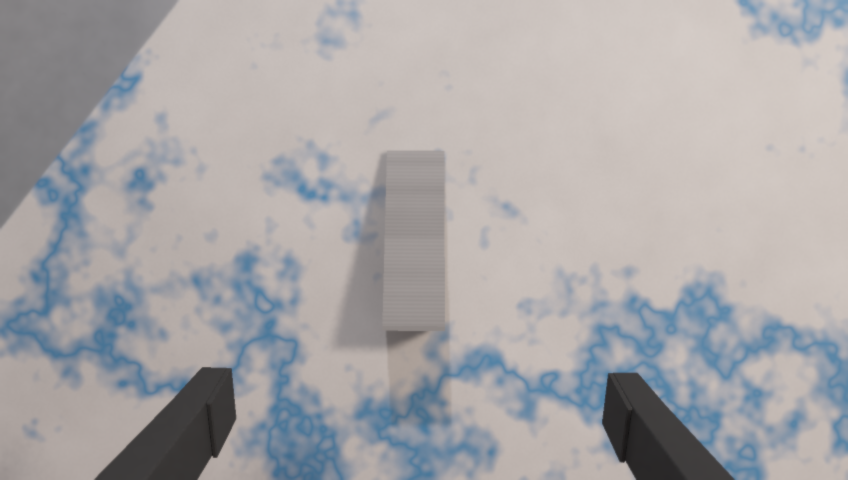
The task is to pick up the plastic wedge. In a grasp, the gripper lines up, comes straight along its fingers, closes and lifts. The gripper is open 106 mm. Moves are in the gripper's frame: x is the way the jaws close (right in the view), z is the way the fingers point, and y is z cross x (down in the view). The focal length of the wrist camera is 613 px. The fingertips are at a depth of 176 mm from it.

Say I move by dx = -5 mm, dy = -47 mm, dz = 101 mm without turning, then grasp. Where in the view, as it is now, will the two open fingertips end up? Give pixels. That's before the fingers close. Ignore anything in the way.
(283, 160) and (536, 164)

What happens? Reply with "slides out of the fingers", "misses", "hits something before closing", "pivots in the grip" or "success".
misses
